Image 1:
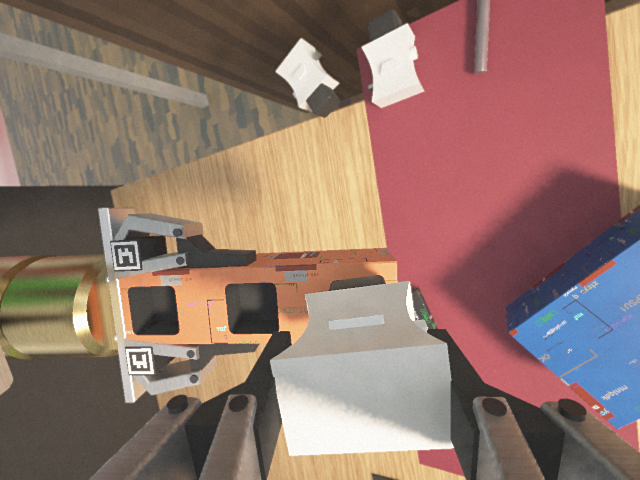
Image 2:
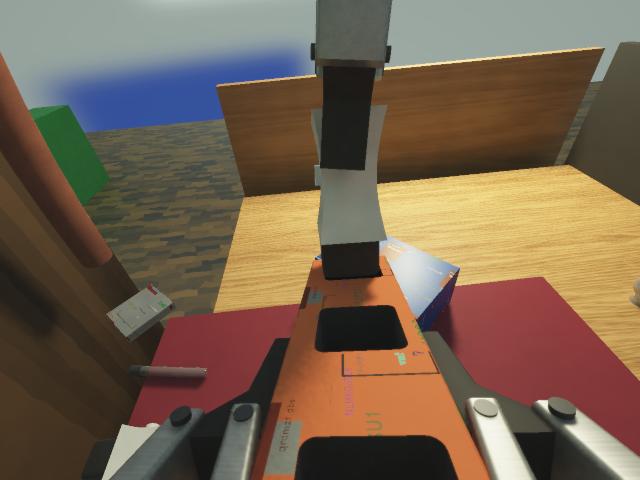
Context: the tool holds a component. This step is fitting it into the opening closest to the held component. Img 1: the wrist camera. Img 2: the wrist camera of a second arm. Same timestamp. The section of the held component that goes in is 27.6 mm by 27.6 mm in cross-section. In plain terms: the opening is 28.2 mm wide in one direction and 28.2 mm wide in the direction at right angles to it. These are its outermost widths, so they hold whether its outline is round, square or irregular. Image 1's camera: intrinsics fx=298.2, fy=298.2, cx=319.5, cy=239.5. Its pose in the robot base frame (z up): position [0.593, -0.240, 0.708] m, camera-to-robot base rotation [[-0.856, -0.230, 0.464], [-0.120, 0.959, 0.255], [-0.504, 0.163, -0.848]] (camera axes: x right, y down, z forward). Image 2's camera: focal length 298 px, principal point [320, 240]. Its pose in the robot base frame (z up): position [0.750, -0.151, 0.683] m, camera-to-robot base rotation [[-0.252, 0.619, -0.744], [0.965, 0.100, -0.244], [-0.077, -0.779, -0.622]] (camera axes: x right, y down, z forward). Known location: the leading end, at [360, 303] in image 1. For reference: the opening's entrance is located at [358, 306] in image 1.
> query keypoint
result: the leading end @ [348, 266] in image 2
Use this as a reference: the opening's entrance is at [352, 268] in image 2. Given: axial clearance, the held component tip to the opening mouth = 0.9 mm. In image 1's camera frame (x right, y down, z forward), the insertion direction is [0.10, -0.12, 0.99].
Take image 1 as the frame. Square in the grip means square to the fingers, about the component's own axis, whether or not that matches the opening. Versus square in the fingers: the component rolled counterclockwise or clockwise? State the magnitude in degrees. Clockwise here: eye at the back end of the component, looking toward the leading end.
6.2° counterclockwise
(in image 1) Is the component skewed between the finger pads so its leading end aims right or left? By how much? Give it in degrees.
1.3° right
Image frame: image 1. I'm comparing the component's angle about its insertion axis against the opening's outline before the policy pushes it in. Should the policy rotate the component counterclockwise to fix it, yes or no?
No.
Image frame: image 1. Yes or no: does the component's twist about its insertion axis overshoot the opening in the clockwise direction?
No
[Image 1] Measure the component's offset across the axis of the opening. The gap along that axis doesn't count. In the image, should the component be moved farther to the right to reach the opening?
No
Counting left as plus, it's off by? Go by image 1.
-1 mm
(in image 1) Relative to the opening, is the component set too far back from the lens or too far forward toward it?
Too far forward toward the lens, 2 mm.
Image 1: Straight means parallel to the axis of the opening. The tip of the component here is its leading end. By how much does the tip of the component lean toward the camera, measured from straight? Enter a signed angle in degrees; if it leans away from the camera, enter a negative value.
1.9°
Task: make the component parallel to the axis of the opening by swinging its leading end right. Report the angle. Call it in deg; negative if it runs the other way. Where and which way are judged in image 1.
-1.4
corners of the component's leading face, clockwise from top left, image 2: [322, 260], [368, 257], [379, 274], [325, 278]
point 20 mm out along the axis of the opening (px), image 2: [350, 231]
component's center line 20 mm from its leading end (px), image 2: [347, 229]
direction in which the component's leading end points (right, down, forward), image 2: [0.06, 0.96, 0.26]
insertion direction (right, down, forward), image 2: [0.09, 0.97, 0.24]
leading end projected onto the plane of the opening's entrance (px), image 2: [348, 268]
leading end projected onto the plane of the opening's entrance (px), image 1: [360, 302]
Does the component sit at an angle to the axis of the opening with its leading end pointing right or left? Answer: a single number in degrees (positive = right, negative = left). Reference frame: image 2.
-2.0
